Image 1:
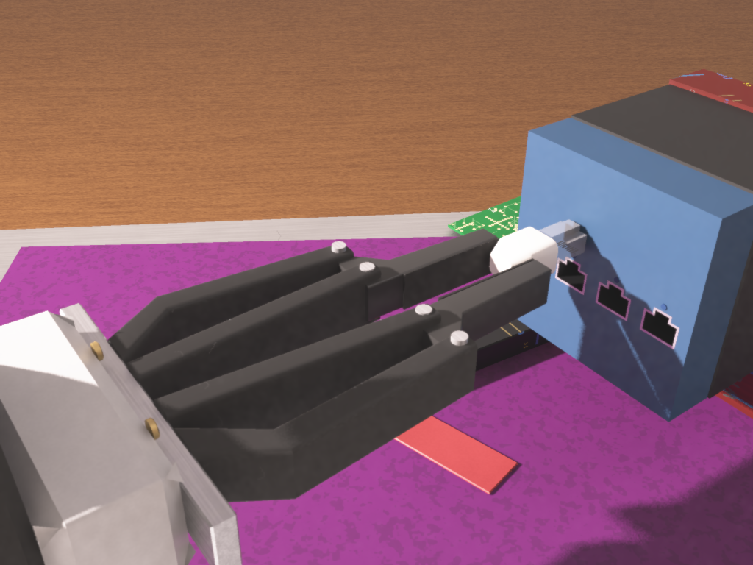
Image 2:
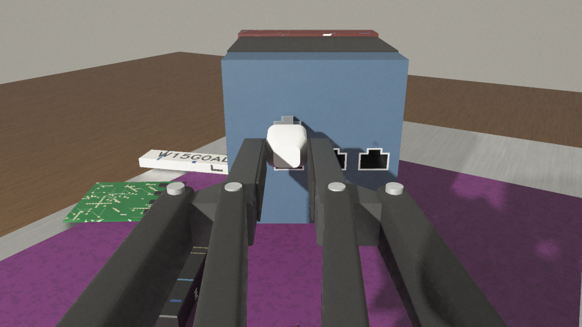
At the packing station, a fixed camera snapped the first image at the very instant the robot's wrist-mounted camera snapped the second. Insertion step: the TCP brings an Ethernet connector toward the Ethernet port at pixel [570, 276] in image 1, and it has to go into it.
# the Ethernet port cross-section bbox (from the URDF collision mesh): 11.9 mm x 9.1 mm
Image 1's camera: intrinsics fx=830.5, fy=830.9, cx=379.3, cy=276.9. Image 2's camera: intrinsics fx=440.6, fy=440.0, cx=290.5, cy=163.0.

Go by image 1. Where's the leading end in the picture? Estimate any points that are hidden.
[572, 236]
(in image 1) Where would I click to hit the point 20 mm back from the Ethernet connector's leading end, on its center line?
[530, 254]
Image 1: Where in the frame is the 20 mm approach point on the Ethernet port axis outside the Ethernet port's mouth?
[529, 294]
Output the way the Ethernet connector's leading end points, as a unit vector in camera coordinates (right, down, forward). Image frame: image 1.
[0.81, -0.32, 0.50]
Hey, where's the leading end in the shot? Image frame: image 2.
[287, 128]
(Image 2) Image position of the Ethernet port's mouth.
[288, 161]
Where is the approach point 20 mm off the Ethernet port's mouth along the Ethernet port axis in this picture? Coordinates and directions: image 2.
[288, 180]
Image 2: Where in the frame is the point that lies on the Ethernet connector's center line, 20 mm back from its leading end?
[286, 144]
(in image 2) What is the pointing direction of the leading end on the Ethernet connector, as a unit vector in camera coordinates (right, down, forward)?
[0.00, -0.39, 0.92]
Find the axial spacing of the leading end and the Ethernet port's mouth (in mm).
1.3
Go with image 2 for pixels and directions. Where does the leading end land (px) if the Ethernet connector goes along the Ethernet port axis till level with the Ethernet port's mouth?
[287, 127]
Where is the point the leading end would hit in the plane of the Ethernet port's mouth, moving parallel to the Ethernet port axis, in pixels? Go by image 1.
[575, 235]
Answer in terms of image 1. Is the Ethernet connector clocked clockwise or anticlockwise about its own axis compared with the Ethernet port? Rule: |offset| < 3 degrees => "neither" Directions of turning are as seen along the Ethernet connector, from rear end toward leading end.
neither
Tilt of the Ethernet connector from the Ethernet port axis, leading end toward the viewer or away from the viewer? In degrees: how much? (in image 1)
0 degrees
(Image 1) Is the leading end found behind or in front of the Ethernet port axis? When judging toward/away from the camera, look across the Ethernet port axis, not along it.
in front
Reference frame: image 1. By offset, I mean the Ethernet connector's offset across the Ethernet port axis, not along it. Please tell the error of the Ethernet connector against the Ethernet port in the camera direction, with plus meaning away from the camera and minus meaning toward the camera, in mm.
-10.5 mm
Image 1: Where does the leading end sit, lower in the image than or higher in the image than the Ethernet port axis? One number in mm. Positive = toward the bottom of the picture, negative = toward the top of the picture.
-12.1
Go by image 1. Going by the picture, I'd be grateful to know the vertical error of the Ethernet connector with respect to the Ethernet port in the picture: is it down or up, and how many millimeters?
Up, 12.1 mm
